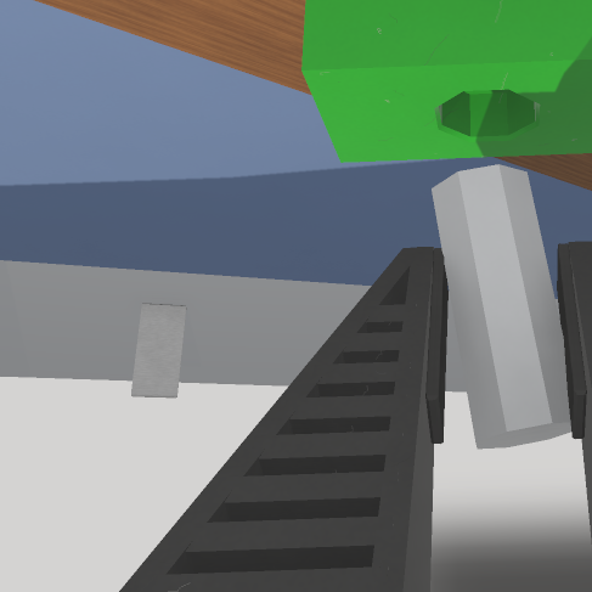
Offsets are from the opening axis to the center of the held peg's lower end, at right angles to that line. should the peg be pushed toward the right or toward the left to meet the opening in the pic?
toward the right

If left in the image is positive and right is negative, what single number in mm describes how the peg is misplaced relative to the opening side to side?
+1.6 mm

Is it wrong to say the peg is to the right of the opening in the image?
Yes

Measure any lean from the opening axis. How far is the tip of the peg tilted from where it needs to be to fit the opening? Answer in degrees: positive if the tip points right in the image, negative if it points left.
-9°

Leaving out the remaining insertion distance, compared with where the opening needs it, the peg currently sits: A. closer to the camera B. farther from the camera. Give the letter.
A
